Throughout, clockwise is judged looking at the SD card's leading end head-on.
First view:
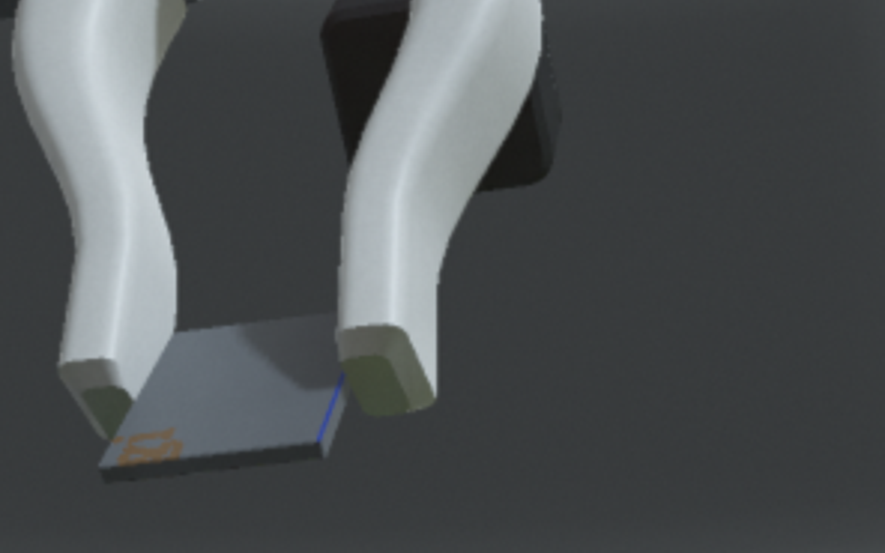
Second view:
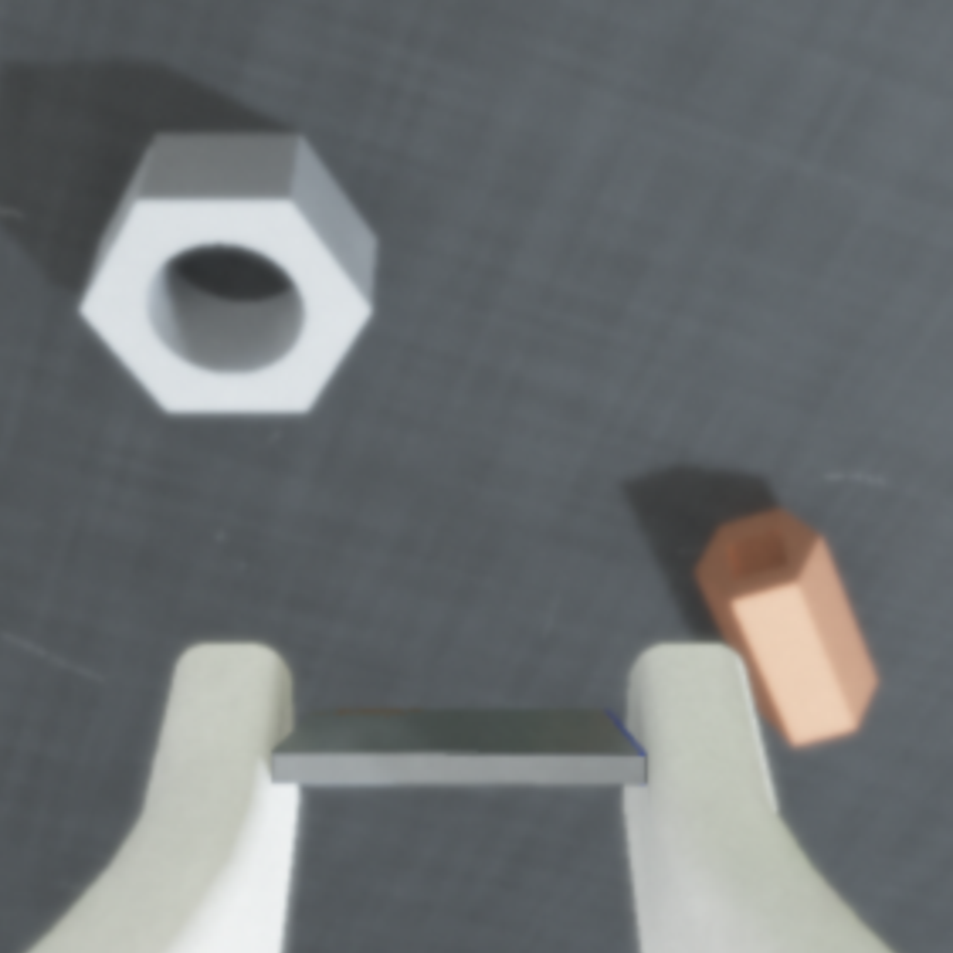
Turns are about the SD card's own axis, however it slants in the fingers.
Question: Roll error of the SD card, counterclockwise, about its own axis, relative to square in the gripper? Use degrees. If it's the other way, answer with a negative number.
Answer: 0
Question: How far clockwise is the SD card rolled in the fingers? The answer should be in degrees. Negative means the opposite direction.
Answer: 0
